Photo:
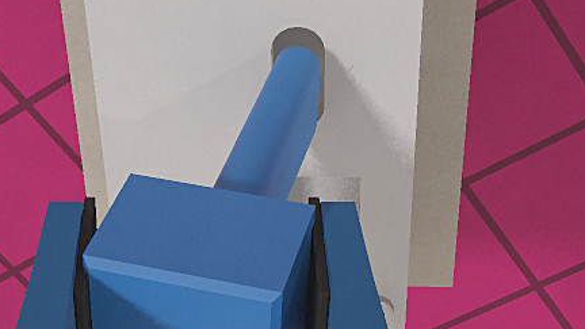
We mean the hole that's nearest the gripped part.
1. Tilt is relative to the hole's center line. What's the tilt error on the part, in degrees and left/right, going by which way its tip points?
11° right
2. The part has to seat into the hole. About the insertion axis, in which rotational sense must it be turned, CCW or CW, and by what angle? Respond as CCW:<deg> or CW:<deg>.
CCW:3
